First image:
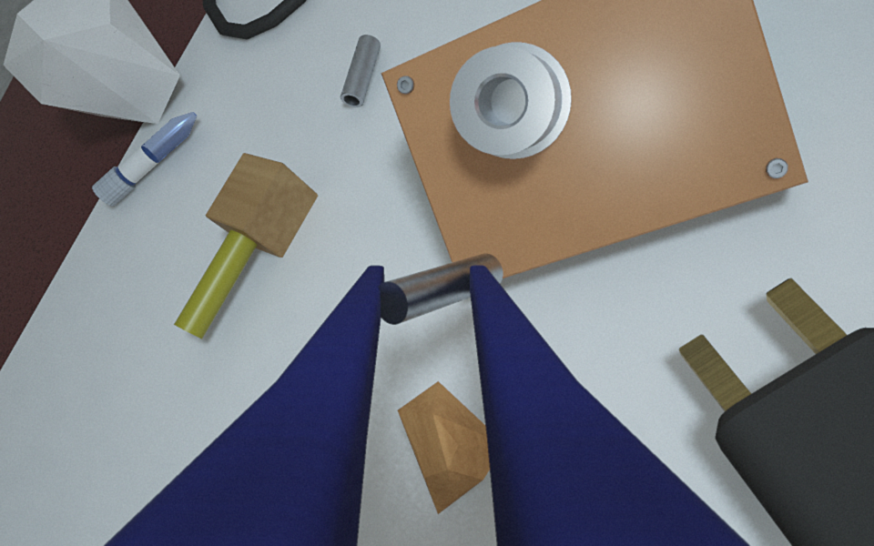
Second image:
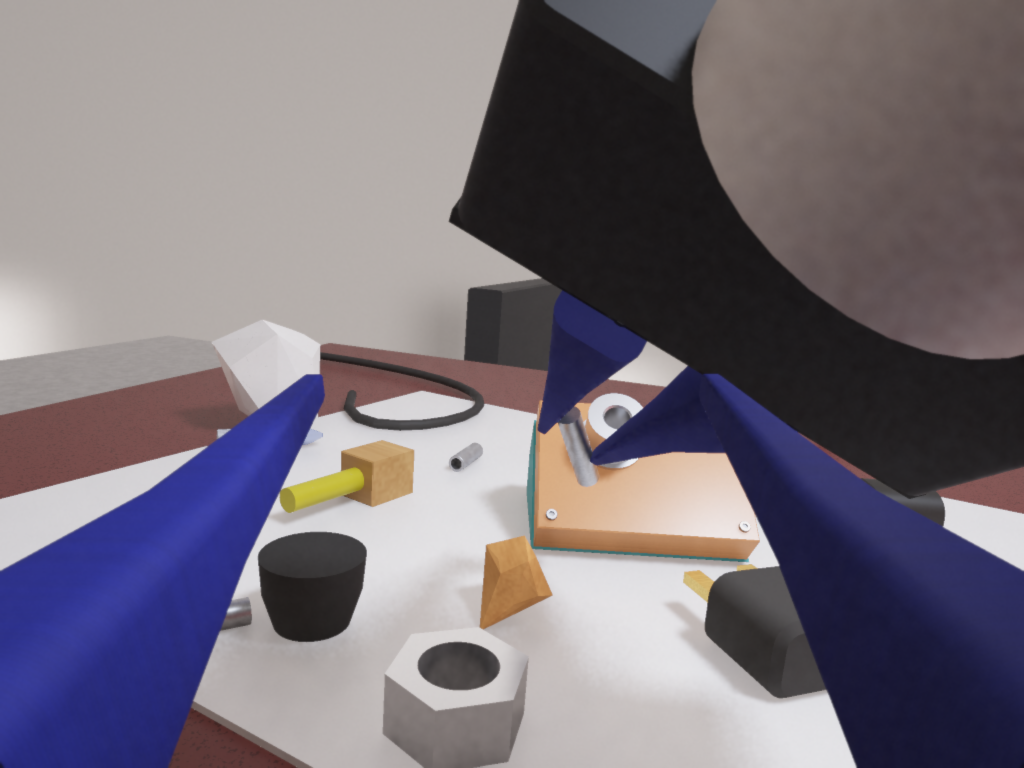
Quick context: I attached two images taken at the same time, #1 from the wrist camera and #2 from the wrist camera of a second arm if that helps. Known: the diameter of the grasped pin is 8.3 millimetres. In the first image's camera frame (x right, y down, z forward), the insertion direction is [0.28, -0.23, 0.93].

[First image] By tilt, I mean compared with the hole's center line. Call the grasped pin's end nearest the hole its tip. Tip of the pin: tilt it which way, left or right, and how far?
21° to the left
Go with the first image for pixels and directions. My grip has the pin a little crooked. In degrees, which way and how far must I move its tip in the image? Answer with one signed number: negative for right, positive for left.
21°
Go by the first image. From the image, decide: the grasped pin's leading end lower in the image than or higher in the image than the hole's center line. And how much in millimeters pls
37.2 mm lower
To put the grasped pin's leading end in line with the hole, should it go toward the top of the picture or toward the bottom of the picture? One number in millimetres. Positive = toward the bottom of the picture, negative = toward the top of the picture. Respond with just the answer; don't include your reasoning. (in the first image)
-37.2
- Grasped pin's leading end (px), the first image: (487, 271)
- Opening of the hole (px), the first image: (501, 101)
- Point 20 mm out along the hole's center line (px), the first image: (482, 101)
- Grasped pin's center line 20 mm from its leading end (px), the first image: (433, 289)
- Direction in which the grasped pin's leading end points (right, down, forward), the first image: [0.61, -0.18, 0.77]
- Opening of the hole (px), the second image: (617, 417)
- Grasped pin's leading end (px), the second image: (588, 477)
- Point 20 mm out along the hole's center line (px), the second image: (626, 386)
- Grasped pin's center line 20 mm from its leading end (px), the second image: (576, 441)
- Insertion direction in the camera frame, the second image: [-0.06, 0.61, 0.79]
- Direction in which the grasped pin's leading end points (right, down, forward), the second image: [0.27, 0.71, 0.66]
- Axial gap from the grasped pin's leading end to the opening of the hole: 9.0 mm
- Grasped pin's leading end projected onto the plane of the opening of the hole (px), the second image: (584, 490)
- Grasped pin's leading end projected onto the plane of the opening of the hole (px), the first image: (494, 263)
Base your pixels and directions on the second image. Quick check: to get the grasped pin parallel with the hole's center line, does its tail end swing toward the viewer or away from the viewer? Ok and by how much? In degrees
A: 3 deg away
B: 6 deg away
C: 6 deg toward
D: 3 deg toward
D
